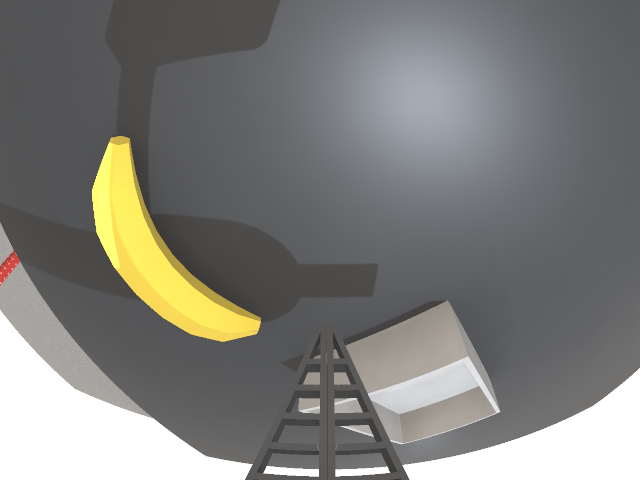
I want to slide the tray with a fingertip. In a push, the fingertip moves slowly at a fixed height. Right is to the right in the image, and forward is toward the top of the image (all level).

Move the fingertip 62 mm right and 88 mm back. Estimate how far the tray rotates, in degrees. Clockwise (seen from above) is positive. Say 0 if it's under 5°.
0

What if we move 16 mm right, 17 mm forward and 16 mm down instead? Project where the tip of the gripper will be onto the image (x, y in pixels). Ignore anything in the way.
[361, 280]

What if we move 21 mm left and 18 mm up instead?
[278, 362]

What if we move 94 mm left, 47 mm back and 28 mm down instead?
[191, 328]

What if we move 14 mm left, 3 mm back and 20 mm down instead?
[300, 302]

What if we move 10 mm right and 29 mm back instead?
[343, 359]
